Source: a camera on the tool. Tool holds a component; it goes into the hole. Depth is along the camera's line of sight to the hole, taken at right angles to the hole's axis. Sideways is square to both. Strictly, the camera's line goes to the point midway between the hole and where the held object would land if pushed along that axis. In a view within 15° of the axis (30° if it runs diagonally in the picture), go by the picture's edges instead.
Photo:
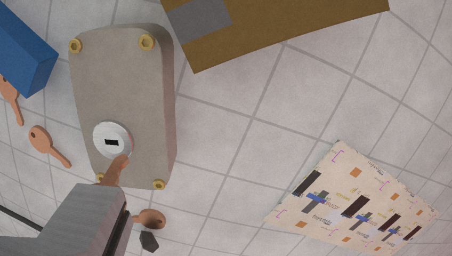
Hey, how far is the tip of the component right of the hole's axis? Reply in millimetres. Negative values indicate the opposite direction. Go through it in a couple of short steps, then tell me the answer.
Tip at [124, 156], hole at [111, 142]
Gap along the axis ≈ 8.6 mm
Pushed straight in, it lands at [131, 144]
Its miss has a component of 17.8 px right
Scale that way ≈ 2.27 px/mm
Offset = 17.8 / 2.27 = 7.8 mm
Final answer: 7.8
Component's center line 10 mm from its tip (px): [115, 171]
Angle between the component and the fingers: 0°
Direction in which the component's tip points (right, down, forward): [0.00, -0.48, 0.88]
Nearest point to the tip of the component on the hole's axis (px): [103, 153]
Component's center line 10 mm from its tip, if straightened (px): [115, 171]
